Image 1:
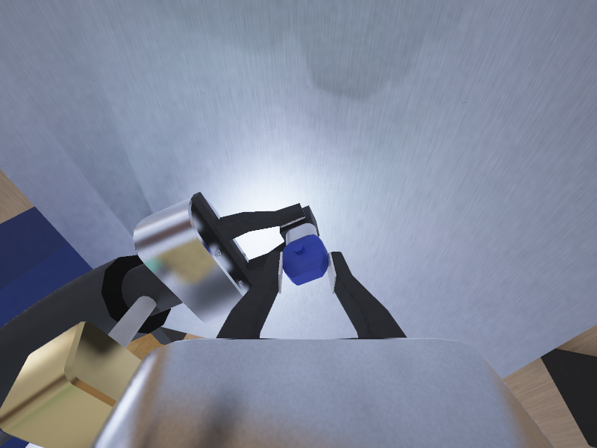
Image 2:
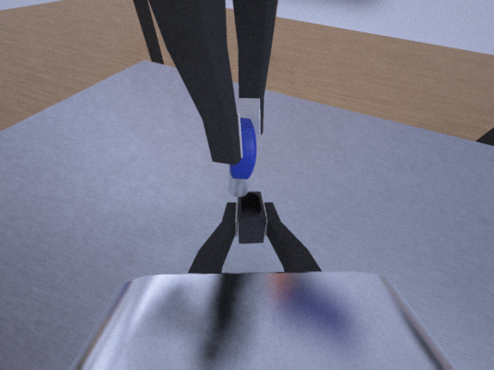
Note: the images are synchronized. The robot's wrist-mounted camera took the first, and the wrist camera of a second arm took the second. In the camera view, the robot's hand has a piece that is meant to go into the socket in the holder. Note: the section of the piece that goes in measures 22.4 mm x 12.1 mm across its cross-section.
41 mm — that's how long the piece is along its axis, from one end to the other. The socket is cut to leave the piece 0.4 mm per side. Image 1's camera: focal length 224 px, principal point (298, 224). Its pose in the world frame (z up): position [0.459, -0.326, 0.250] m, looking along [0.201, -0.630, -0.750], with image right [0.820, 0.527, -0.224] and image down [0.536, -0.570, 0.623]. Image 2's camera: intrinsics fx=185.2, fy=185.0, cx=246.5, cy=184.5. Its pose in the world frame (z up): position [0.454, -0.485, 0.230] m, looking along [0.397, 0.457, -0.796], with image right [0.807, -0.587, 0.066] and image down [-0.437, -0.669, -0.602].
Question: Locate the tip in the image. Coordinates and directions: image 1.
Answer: (300, 232)

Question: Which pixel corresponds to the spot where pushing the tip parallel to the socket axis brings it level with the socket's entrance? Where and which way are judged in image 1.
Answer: (299, 224)

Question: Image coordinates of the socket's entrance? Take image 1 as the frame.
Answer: (299, 234)

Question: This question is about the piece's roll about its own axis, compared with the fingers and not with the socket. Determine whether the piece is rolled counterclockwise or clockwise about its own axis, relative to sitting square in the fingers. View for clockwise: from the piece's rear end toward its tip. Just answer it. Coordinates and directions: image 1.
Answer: Counterclockwise

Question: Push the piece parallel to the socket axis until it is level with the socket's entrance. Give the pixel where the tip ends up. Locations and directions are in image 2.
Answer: (237, 200)

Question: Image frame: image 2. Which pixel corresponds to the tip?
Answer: (237, 186)

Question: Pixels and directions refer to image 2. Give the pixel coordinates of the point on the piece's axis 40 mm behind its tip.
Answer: (244, 123)

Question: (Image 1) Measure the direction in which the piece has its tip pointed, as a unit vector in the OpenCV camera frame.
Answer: [-0.09, -0.59, 0.80]

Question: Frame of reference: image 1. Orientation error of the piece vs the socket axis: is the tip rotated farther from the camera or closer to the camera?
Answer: Closer

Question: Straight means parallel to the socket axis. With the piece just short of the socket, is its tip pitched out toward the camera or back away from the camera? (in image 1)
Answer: Out toward the camera

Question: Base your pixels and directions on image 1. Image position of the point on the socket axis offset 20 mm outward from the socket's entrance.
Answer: (301, 250)

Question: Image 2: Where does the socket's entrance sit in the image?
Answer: (250, 203)

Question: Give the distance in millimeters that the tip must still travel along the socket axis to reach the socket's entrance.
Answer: 11.2 mm

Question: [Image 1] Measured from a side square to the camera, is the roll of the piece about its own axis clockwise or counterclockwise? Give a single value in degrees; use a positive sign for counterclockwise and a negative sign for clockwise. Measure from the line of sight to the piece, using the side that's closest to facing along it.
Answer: 17

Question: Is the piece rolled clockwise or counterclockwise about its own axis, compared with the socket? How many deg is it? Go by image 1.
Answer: Counterclockwise, 1 degree

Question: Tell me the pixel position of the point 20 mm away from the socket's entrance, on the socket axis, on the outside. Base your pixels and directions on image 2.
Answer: (252, 178)

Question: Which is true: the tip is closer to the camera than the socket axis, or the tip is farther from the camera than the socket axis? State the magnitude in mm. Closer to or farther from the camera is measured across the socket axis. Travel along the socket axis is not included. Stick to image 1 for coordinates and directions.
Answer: Closer, 9.5 mm

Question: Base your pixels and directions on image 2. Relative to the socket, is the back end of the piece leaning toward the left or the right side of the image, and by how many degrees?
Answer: Toward the right side, 5 degrees

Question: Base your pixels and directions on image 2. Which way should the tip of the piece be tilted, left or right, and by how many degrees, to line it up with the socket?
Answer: Right, 5 degrees
